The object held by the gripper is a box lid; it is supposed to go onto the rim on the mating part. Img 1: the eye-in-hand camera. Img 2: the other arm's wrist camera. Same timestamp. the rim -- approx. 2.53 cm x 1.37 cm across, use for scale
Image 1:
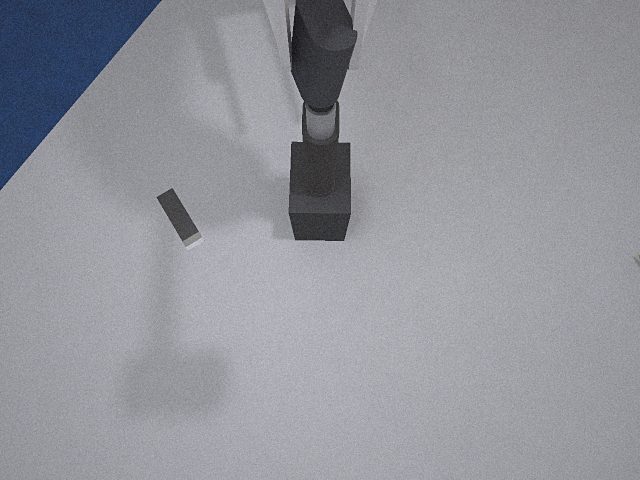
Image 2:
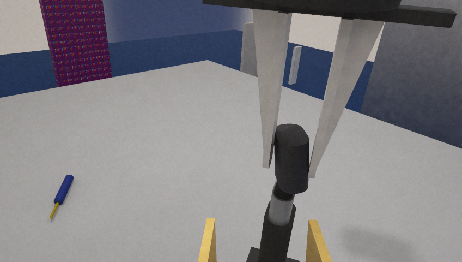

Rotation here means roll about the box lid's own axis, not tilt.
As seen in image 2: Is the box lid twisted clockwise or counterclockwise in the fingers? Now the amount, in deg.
Counterclockwise, 21°
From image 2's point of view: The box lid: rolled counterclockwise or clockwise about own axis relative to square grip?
Counterclockwise
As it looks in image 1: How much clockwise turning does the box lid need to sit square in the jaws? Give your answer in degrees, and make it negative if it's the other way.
+21
